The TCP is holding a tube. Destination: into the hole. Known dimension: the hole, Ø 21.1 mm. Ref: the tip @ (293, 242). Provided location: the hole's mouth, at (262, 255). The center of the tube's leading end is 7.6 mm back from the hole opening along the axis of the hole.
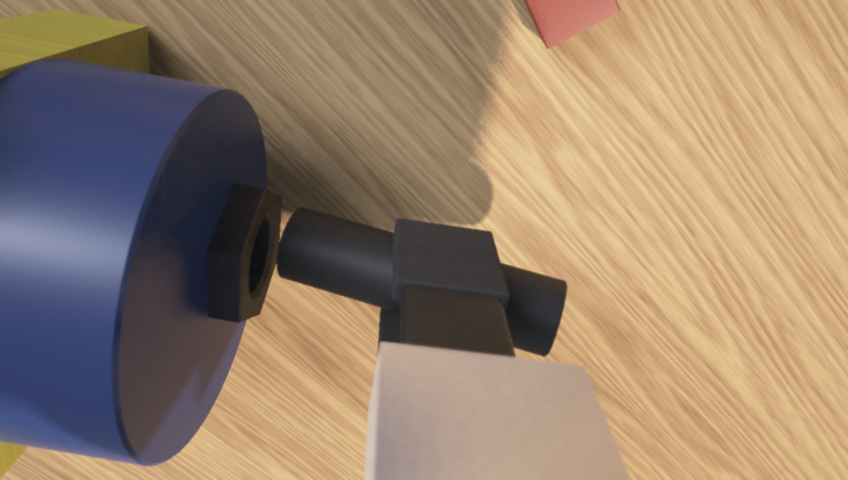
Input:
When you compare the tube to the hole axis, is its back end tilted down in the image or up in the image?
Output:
down

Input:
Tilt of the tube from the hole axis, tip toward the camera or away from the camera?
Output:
away

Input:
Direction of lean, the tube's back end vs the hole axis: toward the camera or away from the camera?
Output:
toward

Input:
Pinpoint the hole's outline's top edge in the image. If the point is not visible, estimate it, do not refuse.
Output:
(270, 217)

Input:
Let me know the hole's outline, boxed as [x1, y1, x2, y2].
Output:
[250, 217, 274, 294]

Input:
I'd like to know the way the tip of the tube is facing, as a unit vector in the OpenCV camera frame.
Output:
[-0.95, -0.27, 0.14]

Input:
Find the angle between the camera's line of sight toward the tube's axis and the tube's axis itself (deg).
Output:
70.1°

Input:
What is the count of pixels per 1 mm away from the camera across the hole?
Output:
0.9

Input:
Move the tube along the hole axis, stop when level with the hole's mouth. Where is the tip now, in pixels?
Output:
(265, 237)

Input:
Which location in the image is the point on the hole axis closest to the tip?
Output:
(290, 260)
